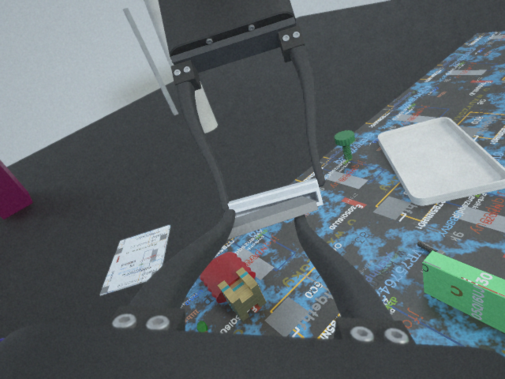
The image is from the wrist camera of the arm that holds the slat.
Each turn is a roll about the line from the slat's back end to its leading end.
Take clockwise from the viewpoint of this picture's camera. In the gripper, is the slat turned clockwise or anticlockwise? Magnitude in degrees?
anticlockwise, 21°
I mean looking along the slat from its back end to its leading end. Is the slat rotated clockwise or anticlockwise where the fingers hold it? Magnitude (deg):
anticlockwise, 21°
